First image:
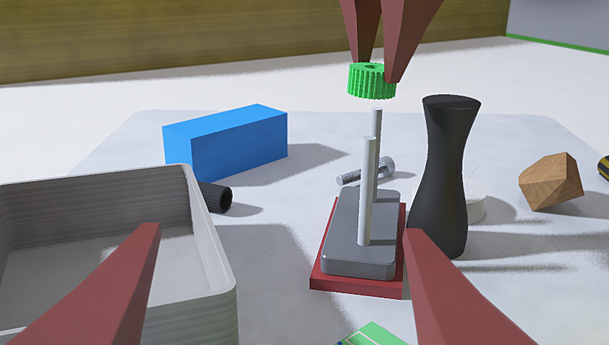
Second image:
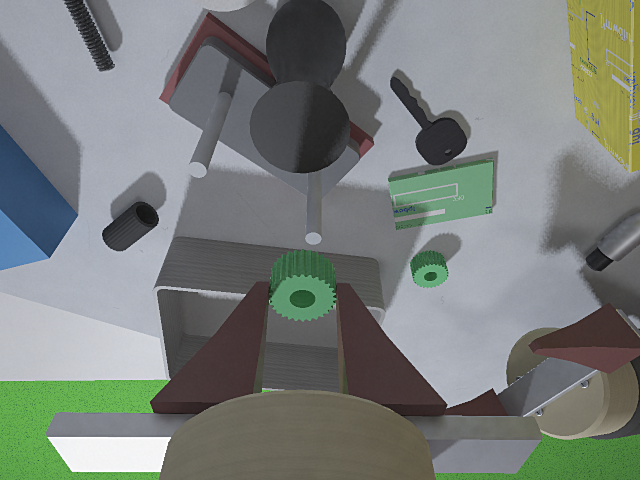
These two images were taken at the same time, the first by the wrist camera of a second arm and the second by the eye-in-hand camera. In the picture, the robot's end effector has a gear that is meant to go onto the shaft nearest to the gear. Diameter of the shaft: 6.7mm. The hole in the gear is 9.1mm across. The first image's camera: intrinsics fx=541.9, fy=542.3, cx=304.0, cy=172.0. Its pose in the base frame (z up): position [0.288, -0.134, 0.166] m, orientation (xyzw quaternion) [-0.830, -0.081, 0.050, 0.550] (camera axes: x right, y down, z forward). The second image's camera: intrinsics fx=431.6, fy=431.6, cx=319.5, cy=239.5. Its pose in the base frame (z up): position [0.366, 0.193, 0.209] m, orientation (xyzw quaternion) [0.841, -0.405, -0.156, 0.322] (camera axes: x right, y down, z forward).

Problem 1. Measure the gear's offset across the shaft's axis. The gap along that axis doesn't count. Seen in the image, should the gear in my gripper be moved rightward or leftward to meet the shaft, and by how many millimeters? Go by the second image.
Rightward, 4 mm
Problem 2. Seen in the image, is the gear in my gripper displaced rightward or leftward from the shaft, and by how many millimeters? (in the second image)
Leftward, 4 mm
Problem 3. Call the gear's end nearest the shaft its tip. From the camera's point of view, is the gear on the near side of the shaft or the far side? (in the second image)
The near side.
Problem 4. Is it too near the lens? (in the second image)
Yes
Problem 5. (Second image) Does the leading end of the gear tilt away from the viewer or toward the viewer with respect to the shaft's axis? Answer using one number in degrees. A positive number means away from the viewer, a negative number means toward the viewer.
3
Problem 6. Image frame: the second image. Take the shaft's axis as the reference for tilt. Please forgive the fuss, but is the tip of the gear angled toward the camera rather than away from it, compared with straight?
No
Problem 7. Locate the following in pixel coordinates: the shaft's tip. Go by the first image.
(369, 137)
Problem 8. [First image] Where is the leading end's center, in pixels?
(370, 93)
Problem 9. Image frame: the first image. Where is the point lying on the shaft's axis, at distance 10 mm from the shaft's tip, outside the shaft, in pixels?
(370, 118)
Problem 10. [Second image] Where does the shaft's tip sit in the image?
(313, 238)
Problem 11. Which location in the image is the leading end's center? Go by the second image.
(303, 273)
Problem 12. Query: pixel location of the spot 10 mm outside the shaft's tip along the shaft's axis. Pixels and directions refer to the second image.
(313, 255)
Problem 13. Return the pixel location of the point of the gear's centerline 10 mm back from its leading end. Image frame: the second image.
(302, 292)
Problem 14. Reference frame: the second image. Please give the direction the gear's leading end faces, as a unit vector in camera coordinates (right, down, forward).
[-0.02, -0.63, 0.78]
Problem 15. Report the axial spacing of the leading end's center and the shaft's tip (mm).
21 mm
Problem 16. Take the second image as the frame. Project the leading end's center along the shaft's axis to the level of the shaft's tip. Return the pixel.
(304, 235)
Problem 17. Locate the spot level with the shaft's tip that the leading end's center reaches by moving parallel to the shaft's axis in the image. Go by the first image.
(368, 135)
